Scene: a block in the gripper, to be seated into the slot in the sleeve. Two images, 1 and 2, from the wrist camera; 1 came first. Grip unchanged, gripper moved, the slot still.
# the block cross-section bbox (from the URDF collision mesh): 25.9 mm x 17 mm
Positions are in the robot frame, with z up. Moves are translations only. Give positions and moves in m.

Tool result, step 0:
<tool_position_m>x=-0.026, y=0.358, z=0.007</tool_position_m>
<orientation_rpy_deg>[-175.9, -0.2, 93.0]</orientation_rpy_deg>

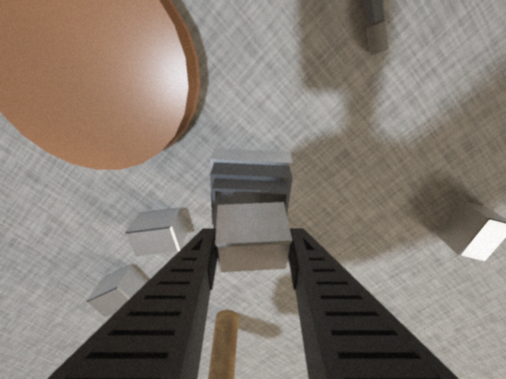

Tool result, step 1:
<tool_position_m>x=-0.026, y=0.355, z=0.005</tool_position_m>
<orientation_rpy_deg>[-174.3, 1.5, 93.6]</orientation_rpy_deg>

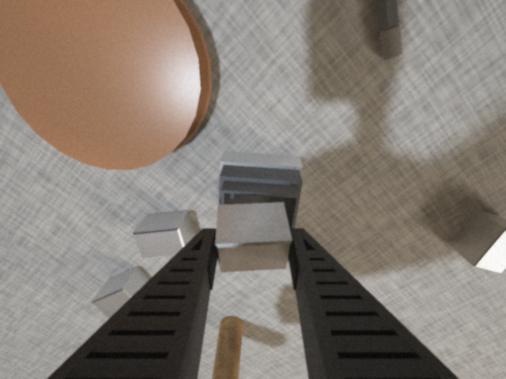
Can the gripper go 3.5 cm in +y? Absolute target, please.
x=-0.026, y=0.390, z=0.005
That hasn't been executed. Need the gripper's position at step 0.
x=-0.026, y=0.358, z=0.007
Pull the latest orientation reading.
[-174.3, 1.5, 93.6]
